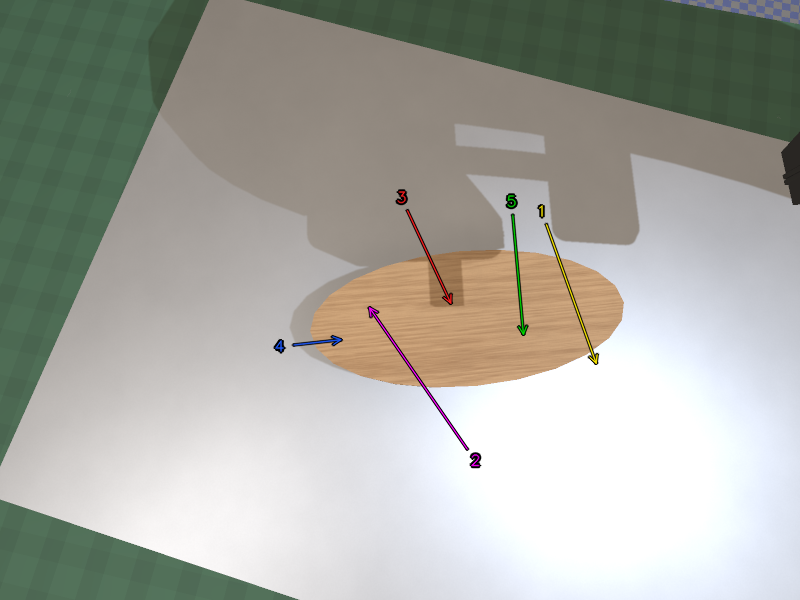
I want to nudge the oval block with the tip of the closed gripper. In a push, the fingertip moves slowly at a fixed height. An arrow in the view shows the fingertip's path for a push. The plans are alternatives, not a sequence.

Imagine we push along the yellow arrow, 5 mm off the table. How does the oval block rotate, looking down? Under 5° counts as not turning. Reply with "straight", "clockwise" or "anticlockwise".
clockwise

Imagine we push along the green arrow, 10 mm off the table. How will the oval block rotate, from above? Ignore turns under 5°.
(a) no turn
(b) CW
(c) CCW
b

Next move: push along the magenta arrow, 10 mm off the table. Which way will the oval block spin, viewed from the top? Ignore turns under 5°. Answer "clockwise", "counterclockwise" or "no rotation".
clockwise
